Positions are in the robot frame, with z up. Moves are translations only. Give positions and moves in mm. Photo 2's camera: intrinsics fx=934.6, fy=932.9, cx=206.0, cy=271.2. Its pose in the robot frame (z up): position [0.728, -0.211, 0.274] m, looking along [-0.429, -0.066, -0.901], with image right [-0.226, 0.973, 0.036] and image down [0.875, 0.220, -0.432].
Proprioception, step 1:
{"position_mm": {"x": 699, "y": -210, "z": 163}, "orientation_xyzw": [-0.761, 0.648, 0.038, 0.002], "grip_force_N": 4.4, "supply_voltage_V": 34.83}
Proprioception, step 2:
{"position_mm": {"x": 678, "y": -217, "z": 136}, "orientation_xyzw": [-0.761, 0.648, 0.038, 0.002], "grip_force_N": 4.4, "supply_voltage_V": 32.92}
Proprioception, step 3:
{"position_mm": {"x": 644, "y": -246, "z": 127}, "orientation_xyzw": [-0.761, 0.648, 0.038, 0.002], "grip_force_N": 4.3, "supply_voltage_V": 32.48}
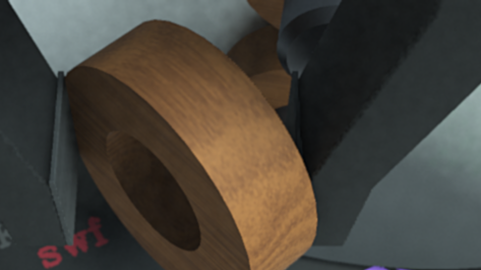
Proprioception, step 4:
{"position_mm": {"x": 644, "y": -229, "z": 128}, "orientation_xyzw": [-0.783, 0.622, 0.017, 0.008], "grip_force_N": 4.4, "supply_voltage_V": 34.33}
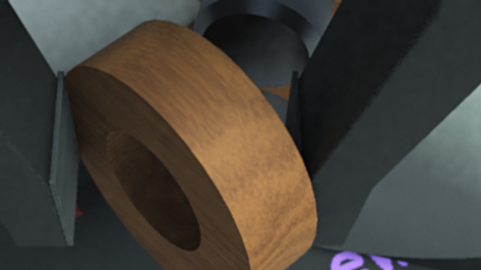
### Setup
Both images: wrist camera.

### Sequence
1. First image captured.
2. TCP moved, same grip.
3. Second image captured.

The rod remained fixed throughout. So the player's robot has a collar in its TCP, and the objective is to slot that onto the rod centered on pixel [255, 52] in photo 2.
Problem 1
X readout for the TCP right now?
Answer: 644
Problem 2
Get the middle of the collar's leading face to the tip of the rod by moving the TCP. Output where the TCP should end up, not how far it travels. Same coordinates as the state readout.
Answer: {"x": 626, "y": -227, "z": 131}
